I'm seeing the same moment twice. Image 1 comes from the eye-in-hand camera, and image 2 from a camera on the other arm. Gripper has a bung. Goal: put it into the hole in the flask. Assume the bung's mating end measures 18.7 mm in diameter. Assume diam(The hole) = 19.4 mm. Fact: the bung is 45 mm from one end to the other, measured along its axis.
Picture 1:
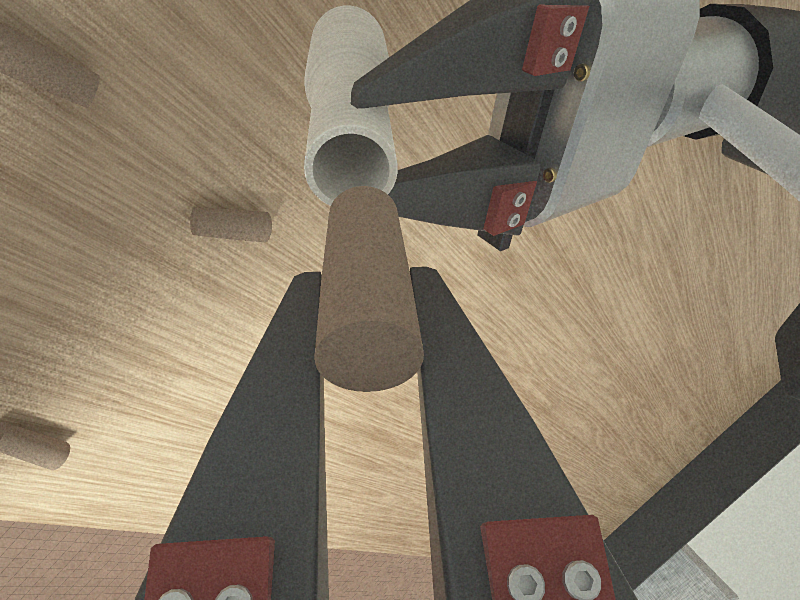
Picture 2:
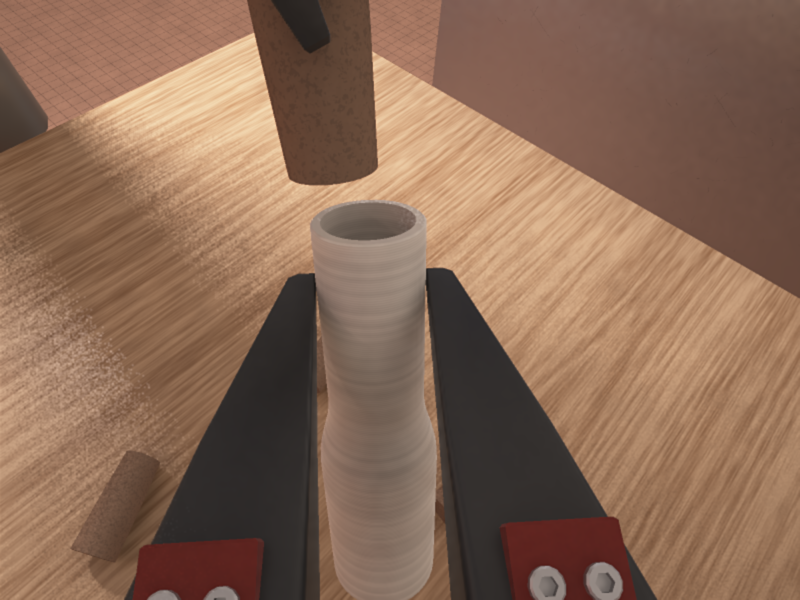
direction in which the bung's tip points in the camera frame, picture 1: [-0.06, -0.69, 0.72]
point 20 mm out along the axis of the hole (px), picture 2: (363, 117)
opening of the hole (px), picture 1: (351, 170)
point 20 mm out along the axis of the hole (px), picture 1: (352, 211)
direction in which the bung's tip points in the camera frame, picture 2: [0.08, 0.85, 0.52]
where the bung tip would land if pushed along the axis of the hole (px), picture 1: (362, 192)
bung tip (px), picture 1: (363, 215)
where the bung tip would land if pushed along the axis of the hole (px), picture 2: (337, 227)
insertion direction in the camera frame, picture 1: [-0.07, -0.64, 0.76]
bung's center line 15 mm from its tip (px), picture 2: (320, 83)
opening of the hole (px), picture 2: (368, 219)

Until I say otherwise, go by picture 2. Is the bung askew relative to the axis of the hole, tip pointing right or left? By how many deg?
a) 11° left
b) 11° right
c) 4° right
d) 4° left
c

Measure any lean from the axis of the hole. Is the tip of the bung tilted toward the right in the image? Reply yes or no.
yes

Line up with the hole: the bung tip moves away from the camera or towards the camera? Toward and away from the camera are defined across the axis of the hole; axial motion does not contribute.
away

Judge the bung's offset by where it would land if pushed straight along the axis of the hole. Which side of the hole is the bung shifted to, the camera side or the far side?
The camera side, 2.9 mm.
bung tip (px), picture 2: (333, 169)

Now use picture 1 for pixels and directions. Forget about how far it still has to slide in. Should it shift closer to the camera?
Yes

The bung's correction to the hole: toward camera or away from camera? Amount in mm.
Toward camera, 6.3 mm.
